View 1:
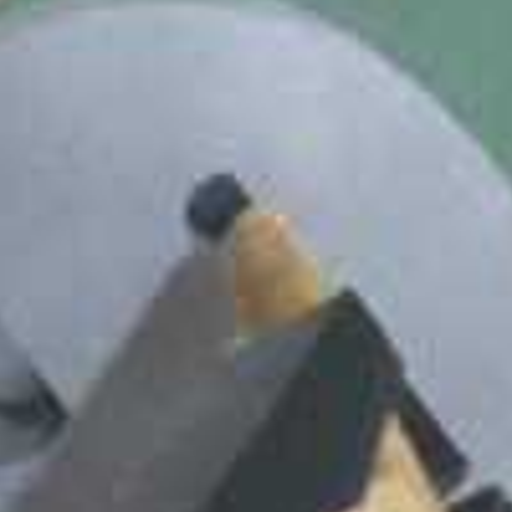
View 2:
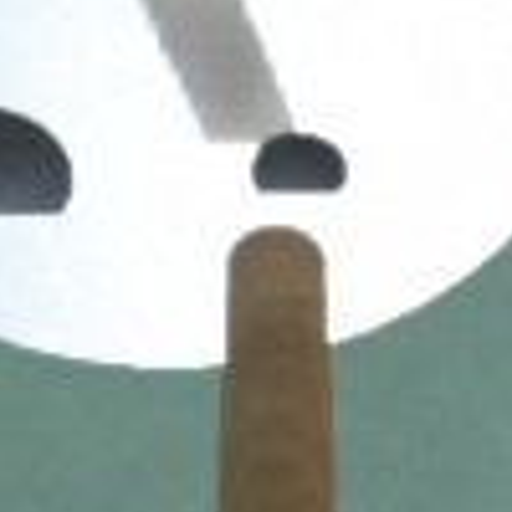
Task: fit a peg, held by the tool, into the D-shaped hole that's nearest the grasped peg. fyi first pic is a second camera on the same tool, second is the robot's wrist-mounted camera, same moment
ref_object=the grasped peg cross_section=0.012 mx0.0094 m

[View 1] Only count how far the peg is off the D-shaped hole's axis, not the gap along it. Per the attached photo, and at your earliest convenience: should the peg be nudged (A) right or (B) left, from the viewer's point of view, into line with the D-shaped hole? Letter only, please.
B
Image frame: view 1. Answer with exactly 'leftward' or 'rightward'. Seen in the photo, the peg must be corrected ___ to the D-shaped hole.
leftward
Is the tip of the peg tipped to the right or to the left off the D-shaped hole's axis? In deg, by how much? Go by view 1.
0 degrees
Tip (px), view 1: (272, 252)
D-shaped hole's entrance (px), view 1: (230, 219)
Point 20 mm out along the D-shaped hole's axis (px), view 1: (242, 256)
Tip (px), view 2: (276, 264)
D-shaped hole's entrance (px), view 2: (299, 172)
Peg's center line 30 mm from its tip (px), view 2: (276, 437)
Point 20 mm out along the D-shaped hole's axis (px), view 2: (301, 269)
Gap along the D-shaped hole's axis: 15.3 mm
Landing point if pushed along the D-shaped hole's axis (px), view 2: (276, 190)
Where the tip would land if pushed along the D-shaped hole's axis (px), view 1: (261, 224)
